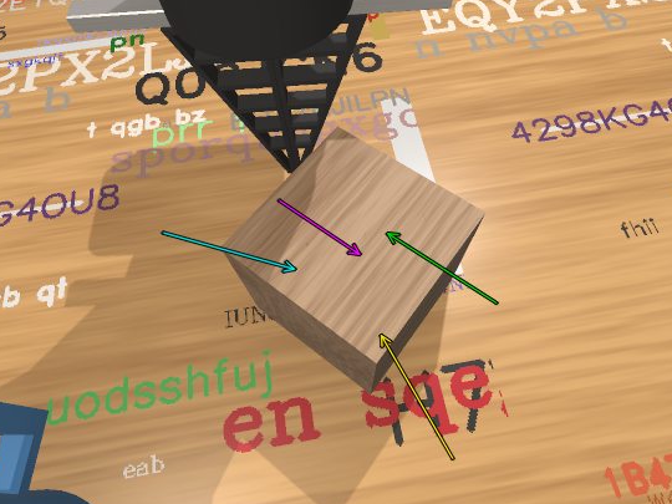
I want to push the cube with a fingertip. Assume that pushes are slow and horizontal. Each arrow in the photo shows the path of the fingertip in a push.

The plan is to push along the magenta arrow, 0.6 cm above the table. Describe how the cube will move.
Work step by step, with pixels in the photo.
The push goes from (279, 200) to (359, 254).
In the photo, it goes mostly right.
The center of mass is at (355, 267). Projected to the push's height, it's at (355, 291).
The push's line passes above the center of mass.
Pushing right, above the center of mass, turns it clockwise.
Answer: It slides, and turns clockwise by about 40° (seen from above).
